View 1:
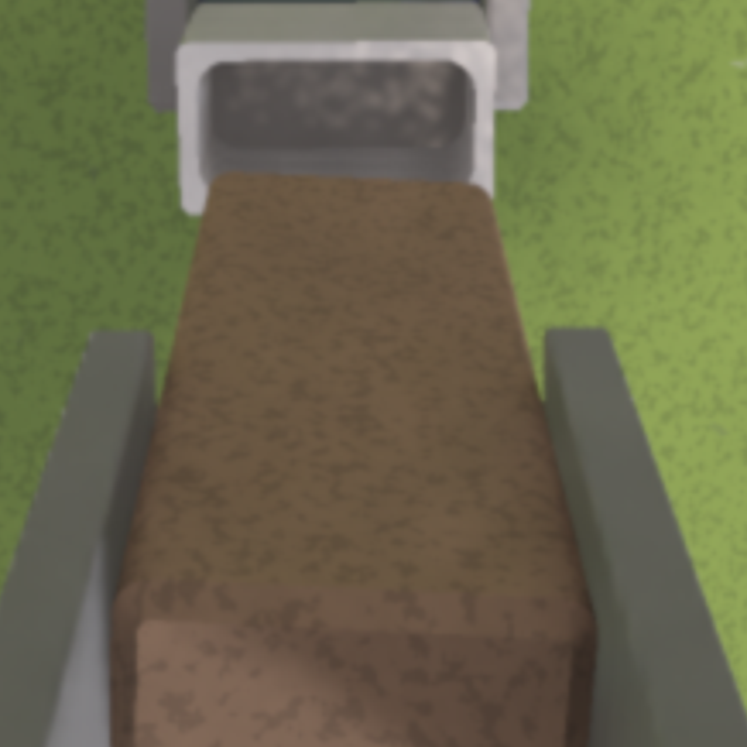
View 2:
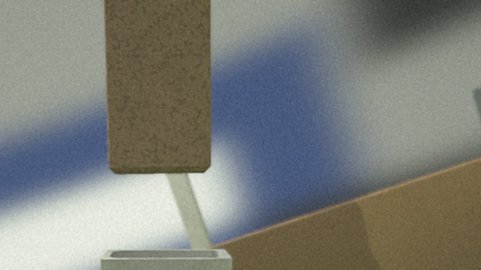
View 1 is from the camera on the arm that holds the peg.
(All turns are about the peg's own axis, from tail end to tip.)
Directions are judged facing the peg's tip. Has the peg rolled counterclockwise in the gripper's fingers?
Yes
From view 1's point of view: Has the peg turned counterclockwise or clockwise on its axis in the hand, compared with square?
Clockwise
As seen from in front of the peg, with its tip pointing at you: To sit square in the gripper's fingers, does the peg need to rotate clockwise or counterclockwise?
Clockwise
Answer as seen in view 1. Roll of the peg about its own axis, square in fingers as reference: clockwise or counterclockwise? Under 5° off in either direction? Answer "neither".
neither
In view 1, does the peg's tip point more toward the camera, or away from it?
Away
